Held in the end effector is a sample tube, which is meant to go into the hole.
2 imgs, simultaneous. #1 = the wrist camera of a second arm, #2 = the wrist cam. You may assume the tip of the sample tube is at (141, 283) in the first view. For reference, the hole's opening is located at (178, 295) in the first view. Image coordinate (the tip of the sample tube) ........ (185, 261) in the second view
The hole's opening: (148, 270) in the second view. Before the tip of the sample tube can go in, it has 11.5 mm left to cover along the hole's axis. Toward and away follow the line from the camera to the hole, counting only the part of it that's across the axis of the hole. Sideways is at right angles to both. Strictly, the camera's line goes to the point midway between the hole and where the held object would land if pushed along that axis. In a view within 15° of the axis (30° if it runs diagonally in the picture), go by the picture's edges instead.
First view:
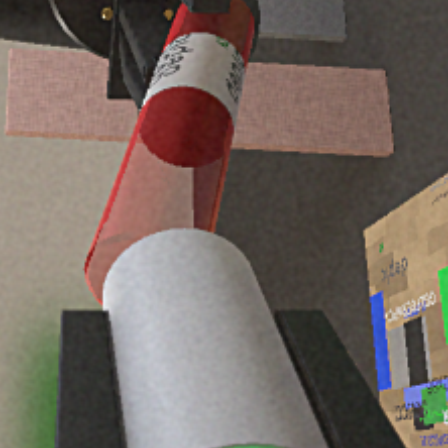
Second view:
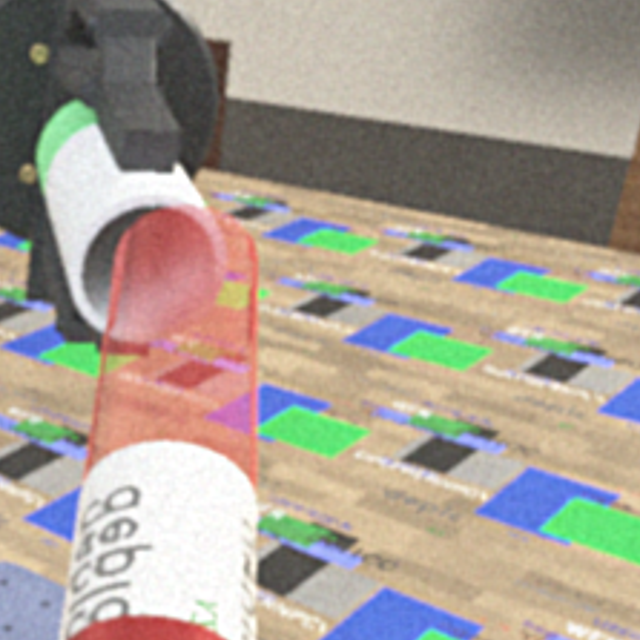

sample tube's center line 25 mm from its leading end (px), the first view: (161, 213)
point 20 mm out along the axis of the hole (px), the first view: (165, 245)
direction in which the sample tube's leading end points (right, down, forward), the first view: [-0.28, 0.56, -0.78]
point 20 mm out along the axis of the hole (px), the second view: (164, 307)
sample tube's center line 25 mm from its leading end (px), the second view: (179, 344)
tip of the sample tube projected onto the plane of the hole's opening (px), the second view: (175, 241)
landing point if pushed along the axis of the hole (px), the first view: (147, 313)

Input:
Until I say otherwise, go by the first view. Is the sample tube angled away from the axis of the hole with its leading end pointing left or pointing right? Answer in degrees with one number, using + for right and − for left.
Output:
-18

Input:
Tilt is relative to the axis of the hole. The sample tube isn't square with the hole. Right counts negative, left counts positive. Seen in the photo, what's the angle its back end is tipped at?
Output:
-18°

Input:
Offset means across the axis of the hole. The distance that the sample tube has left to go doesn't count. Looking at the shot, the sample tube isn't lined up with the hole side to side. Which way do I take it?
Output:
Right

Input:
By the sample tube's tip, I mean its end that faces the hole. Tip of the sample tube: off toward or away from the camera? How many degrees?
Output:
Away, 6°

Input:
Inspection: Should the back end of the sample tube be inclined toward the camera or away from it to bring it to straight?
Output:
The back end should be inclined 6° away from the camera.

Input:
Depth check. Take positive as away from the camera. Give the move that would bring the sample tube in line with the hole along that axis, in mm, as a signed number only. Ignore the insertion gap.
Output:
-2.8

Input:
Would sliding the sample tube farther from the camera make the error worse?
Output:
Yes
